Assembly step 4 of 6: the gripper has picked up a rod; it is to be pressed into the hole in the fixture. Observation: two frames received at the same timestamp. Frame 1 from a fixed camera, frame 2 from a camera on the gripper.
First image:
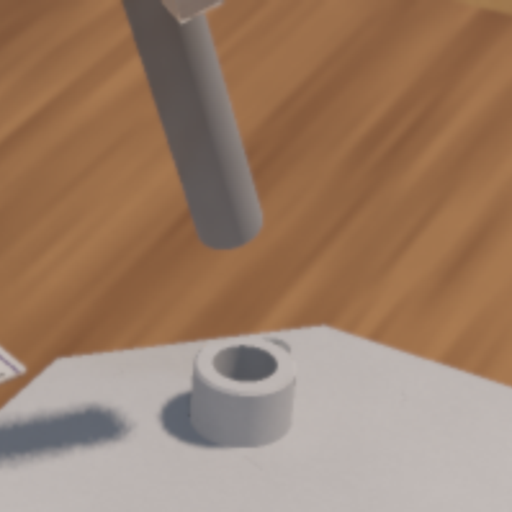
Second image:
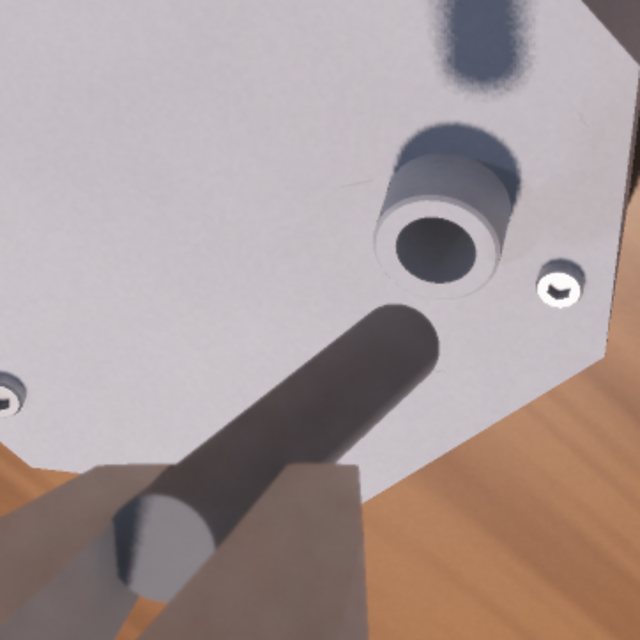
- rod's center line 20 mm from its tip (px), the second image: (314,416)
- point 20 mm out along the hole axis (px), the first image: (256,211)
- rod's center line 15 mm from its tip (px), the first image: (199,125)
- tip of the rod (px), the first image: (229,224)
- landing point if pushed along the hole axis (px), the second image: (433,222)
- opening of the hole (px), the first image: (245,363)
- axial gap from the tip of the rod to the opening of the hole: 19.0 mm
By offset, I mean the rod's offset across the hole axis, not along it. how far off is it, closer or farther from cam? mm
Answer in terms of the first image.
closer, 1.4 mm
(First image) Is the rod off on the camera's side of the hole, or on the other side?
the camera's side
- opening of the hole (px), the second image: (436,250)
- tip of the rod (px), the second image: (398,345)
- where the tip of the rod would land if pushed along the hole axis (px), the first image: (220,368)
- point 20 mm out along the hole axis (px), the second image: (399,381)
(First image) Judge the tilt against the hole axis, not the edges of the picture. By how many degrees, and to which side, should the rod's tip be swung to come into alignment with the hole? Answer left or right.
15 degrees, left
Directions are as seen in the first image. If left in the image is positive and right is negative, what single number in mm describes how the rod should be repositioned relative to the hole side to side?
-2.8 mm
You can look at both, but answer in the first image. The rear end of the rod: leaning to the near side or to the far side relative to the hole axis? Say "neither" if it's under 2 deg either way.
near side
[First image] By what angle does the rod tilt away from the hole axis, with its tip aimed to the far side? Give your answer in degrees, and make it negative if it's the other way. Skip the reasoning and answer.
16
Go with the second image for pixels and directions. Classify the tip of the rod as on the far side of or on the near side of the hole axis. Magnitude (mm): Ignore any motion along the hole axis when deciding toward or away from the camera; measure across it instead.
3.0 mm to the near side
